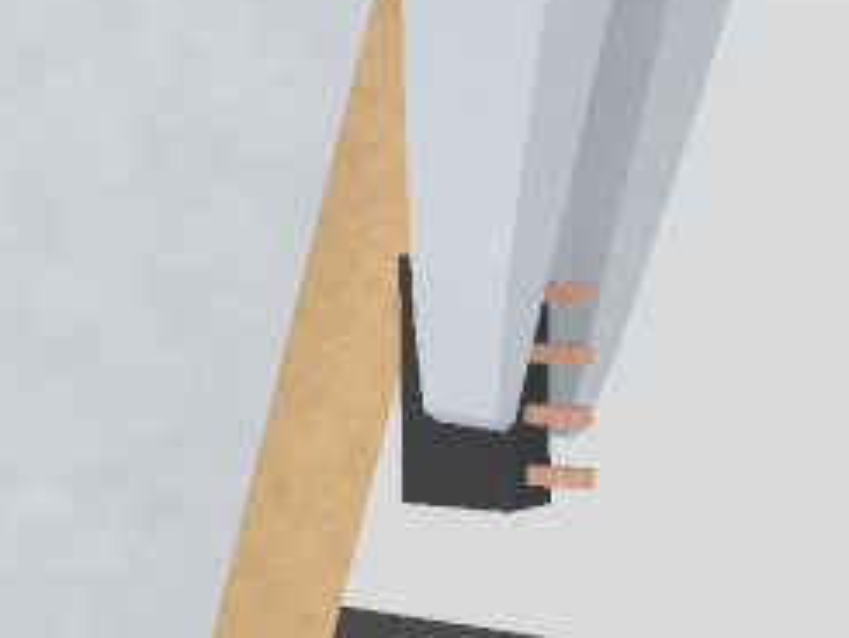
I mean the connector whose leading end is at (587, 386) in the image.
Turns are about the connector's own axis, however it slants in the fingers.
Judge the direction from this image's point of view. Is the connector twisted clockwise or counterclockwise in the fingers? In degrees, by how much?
counterclockwise, 10 degrees
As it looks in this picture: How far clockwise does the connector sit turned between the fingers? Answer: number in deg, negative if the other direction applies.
-10
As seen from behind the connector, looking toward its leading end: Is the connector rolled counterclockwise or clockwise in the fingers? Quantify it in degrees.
clockwise, 10 degrees
